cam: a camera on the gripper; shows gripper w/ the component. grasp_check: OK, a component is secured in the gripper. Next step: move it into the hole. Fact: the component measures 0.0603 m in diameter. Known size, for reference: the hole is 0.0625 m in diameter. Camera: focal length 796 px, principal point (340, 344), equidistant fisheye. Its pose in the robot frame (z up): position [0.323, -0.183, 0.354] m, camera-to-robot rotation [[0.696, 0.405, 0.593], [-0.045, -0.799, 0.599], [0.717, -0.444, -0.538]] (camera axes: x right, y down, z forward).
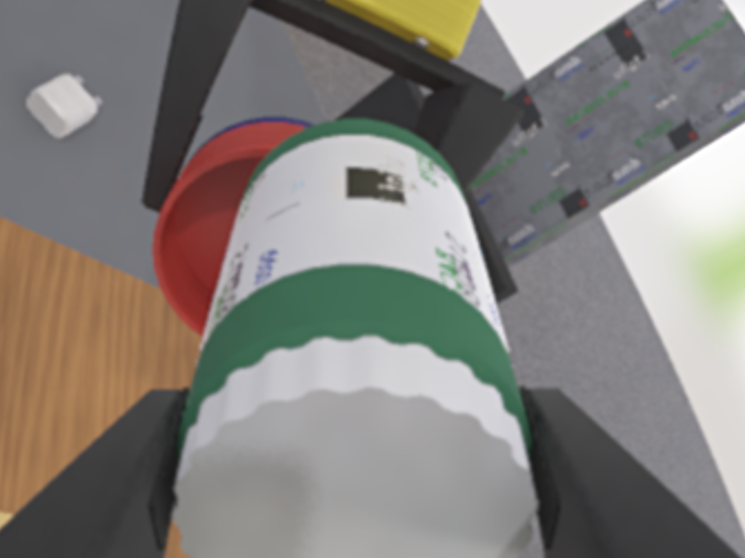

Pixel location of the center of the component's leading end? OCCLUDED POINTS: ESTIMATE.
(353, 223)

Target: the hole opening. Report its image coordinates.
(266, 260)

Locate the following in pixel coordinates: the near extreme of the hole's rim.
(276, 156)

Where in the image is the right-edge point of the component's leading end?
(455, 235)

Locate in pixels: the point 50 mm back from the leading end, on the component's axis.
(353, 325)

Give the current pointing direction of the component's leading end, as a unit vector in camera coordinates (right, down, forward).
[0.01, -0.57, 0.82]

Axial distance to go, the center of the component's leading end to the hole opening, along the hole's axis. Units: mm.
6 mm

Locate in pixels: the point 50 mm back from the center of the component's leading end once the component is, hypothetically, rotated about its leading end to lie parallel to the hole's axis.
(353, 316)

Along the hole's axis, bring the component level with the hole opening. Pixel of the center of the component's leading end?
(353, 214)

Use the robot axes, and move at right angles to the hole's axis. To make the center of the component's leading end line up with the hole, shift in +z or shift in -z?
-z

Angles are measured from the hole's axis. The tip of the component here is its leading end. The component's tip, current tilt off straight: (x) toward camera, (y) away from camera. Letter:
x

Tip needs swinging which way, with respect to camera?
Away from the camera.

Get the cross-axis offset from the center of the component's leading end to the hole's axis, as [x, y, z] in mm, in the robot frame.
[-7.5, -3.7, -27.0]

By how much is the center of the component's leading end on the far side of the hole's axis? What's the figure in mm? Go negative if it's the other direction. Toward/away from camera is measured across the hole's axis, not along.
-17

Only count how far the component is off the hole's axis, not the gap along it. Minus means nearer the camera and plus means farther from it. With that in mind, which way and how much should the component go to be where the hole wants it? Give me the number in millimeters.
+17 mm

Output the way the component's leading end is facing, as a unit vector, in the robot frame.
[0.27, 0.95, -0.18]

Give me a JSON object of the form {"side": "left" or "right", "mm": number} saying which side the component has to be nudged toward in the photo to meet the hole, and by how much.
{"side": "left", "mm": 23}

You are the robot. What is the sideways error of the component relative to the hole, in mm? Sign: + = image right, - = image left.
+23 mm

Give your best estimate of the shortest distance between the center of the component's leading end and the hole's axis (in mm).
28 mm
